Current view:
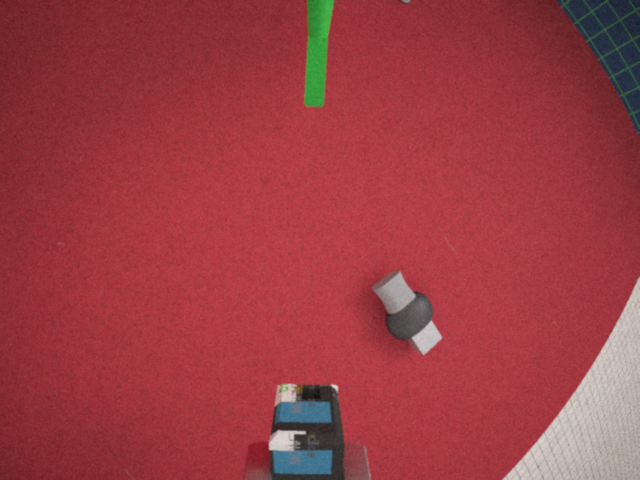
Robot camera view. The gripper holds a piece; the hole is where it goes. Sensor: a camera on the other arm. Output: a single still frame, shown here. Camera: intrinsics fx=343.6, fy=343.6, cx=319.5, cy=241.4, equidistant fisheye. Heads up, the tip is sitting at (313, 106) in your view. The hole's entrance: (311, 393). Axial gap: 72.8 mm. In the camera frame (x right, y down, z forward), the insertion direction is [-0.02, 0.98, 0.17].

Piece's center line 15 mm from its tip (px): (317, 43)
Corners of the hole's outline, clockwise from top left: (302, 388), (320, 388), (320, 398), (301, 398)
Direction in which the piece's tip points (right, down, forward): [-0.06, 0.93, 0.35]
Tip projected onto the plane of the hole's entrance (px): (308, 393)

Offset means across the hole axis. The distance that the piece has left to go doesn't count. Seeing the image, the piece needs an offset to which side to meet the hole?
The right

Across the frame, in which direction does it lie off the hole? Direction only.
left

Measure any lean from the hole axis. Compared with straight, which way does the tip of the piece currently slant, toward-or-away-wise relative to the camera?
Away from the camera
